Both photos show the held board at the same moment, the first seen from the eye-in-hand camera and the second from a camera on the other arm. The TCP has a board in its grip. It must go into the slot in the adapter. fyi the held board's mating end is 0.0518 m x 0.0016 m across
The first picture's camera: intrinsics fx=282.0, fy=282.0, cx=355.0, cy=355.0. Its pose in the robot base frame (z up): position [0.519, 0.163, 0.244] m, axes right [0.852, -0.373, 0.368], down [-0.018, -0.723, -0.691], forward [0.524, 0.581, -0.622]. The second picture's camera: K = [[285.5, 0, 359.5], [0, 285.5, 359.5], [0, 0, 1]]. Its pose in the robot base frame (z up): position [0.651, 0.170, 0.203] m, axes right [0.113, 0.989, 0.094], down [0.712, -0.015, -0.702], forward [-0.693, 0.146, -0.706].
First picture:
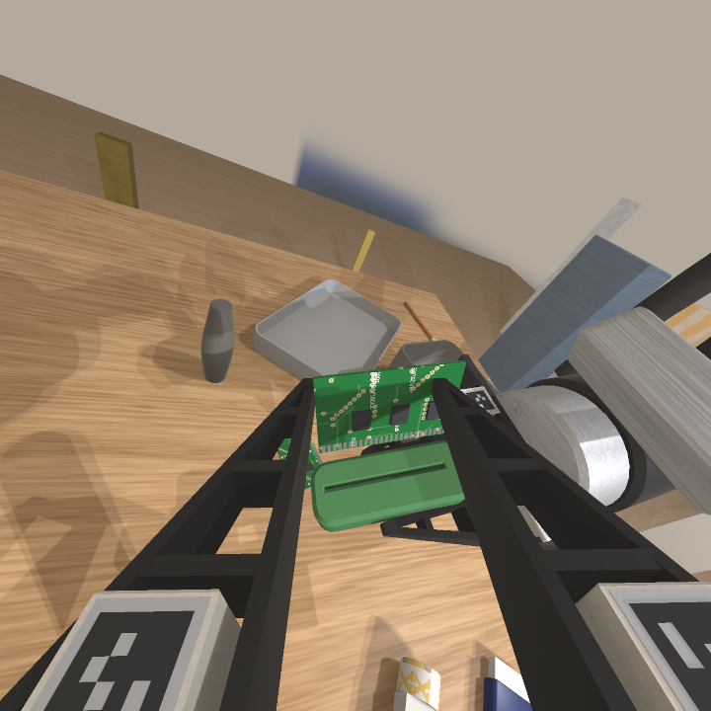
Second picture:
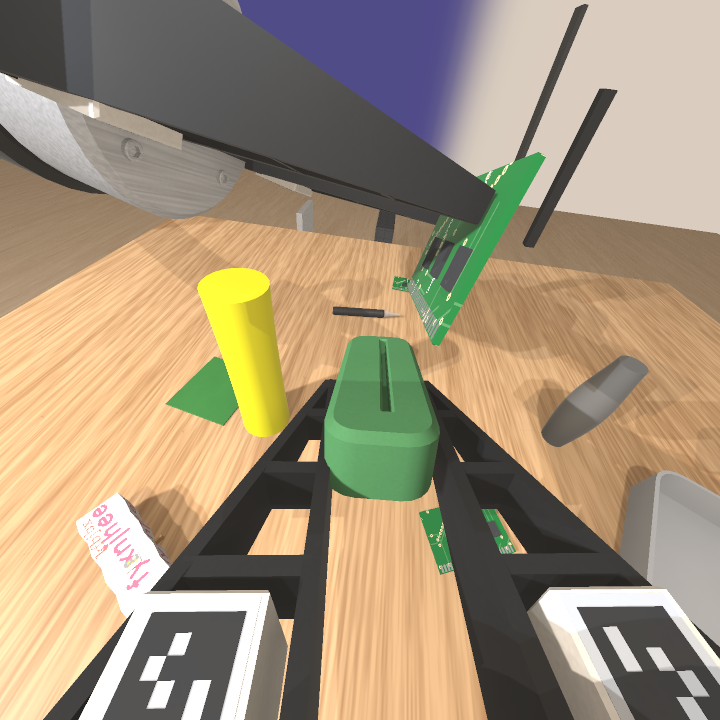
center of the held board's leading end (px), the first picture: (385, 441)
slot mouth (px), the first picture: (386, 476)
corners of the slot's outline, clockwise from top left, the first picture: (324, 486), (443, 462), (445, 467), (325, 491)
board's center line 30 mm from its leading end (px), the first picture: (392, 379)
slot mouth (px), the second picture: (384, 365)
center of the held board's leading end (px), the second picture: (418, 308)
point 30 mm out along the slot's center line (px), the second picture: (392, 262)
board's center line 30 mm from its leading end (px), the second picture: (474, 194)
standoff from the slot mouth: 18 mm
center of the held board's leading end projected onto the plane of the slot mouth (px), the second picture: (411, 367)
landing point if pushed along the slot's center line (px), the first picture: (382, 457)
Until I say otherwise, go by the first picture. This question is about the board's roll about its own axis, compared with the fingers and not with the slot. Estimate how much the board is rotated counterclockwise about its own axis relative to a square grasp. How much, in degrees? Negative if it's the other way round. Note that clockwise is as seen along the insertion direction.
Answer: 11
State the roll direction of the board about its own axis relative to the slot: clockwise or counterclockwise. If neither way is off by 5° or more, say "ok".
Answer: ok
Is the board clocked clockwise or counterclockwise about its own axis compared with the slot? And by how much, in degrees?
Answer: counterclockwise, 1°
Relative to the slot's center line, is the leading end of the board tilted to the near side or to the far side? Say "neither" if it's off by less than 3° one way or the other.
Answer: near side
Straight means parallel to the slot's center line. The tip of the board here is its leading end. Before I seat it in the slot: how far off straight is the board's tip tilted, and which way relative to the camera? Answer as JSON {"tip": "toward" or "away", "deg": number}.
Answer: {"tip": "toward", "deg": 19}
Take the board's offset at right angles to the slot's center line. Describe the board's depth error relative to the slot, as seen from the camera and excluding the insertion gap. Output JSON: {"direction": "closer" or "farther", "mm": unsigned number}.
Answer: {"direction": "farther", "mm": 7}
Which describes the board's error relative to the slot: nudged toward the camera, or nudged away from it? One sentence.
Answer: It's nudged away from the camera.
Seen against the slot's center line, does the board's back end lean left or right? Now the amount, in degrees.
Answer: left, 5°
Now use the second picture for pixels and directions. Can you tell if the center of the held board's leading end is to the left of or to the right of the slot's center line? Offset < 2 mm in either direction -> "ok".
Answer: right
